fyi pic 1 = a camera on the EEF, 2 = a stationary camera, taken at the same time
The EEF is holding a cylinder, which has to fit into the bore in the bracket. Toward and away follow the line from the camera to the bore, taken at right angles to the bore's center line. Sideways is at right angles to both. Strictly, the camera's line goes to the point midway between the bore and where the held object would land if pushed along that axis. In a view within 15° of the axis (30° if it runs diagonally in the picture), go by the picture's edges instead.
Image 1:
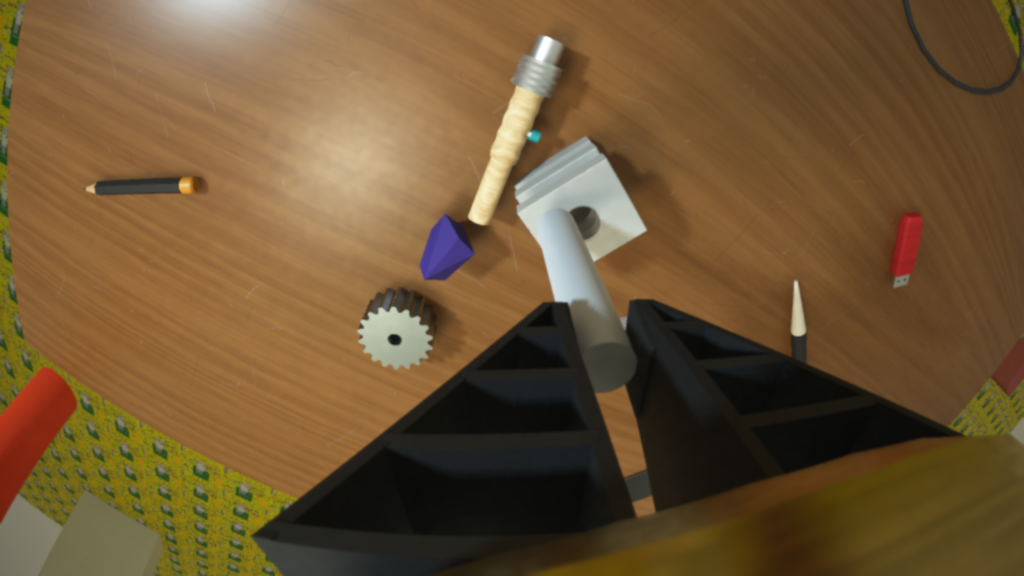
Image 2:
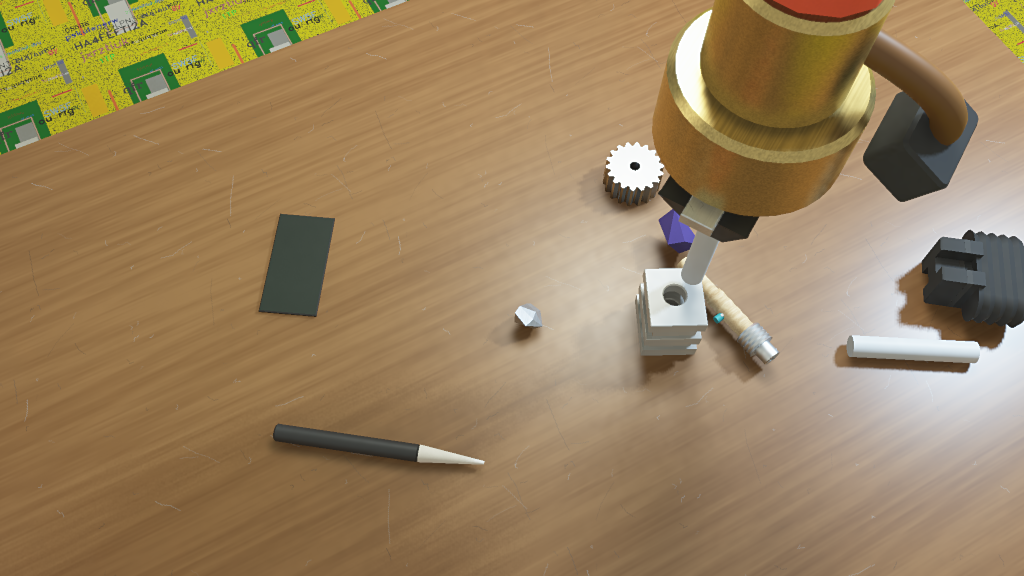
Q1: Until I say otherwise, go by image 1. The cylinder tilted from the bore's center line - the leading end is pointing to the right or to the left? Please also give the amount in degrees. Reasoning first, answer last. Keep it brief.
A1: Leading end at (556, 226)
50 mm back along its center line: (585, 308)
If it were straight, that would be at (581, 310)
The difference has a component of 4.3 px to the right
At about 4.43 px/mm, that's 4.3 / 4.43 = 1.0 mm
Its back end leans asin(1.0 / 50) = 1° that way, so its leading end points to the left
=> 1° left
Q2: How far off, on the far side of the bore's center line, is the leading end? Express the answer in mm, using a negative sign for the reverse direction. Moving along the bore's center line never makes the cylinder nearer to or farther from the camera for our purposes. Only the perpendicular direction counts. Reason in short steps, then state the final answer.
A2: Image 1: leading end at (556, 226), bore at (583, 224)
Image 2: leading end at (692, 275), bore at (674, 295)
Let g be the gap along the axis, d the offset away from image 1's camera, and s the offset to the right in image 1
s ≈ -8.7 mm
In image 1 it looks -3.0 mm out along the axis: 0.41 g + 0.91 d + 0.06 s = -3.0
In image 2 it looks 13.4 mm out along the axis: 0.49 g - 0.2 d - 0.85 s = 13.4
Solving: g = 9.4 mm, d = -7.0 mm
=> -7.0
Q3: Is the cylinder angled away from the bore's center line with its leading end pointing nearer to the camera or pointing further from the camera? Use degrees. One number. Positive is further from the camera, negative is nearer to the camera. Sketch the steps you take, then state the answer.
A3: Leading end at (556, 226)
50 mm back along its center line: (585, 308)
If it were straight, that would be at (581, 310)
The difference has a component of 0.2 px nearer to the camera
At about 3.68 px/mm, that's 0.2 / 3.68 = 0.1 mm
Its back end leans asin(0.1 / 50) = 0° that way
=> 0
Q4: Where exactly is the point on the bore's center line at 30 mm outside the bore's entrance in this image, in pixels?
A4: (600, 263)
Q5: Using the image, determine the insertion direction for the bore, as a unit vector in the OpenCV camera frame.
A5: [-0.03, -0.50, 0.87]
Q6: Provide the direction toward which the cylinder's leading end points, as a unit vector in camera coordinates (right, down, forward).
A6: [-0.05, -0.49, 0.87]
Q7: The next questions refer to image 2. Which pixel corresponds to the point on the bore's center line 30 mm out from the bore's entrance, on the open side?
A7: (684, 268)
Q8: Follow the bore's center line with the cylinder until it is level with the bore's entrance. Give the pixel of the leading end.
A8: (689, 283)
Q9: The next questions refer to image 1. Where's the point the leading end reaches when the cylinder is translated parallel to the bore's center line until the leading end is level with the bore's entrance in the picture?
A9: (552, 215)
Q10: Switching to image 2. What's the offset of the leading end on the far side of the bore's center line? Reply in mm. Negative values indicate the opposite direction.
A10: 10.1
